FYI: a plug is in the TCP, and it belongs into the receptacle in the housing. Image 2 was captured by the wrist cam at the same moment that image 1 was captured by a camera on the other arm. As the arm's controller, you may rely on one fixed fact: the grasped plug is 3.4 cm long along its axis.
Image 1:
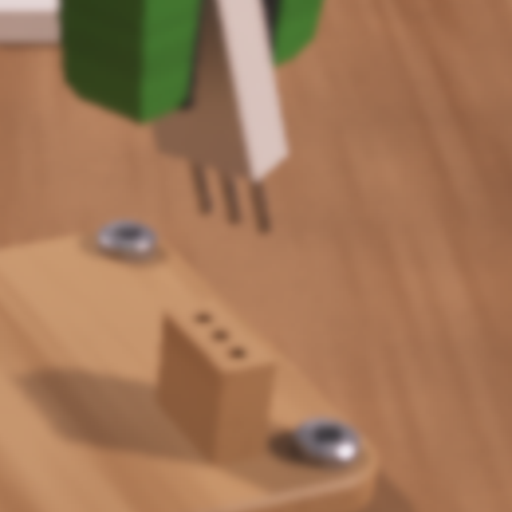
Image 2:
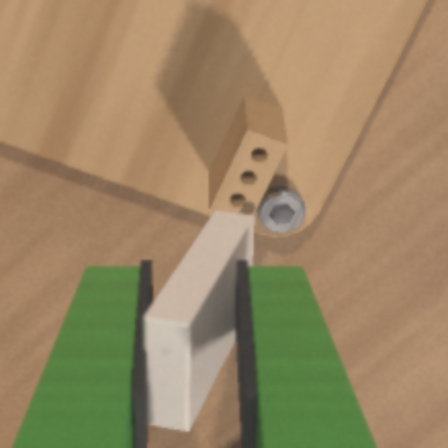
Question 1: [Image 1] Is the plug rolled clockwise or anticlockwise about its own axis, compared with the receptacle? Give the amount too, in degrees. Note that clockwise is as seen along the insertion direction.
22.1° anticlockwise
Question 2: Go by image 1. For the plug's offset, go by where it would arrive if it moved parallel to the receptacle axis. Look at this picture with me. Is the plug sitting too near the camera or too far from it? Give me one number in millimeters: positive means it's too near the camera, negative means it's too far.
+0.8 mm
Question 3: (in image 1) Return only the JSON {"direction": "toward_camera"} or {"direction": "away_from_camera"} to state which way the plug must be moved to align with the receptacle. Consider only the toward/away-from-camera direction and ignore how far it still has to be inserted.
{"direction": "away_from_camera"}
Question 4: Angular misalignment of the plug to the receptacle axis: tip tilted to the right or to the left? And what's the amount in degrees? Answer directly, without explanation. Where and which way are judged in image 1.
14.6° right
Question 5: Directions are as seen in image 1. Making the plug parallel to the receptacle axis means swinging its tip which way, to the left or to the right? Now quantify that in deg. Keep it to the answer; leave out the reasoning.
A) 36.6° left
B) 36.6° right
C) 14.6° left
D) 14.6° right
C
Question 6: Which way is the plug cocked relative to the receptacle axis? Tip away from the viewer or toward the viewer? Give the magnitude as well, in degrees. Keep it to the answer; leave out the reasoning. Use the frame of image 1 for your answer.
8.9° away
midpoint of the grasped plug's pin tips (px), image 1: [235, 220]
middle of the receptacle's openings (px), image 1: [219, 334]
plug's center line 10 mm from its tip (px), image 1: [216, 129]
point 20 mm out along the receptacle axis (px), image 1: [239, 142]
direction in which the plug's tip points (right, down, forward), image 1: [0.27, 0.70, 0.66]
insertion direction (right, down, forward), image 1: [0.00, 0.80, 0.60]
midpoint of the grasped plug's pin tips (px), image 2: [248, 233]
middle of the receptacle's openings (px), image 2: [248, 178]
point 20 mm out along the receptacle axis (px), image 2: [255, 262]
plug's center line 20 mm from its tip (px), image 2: [204, 310]
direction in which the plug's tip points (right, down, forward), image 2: [0.27, -0.30, 0.92]
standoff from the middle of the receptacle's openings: 12.6 mm
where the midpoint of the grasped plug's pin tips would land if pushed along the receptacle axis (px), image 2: [244, 183]
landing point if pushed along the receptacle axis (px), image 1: [222, 339]
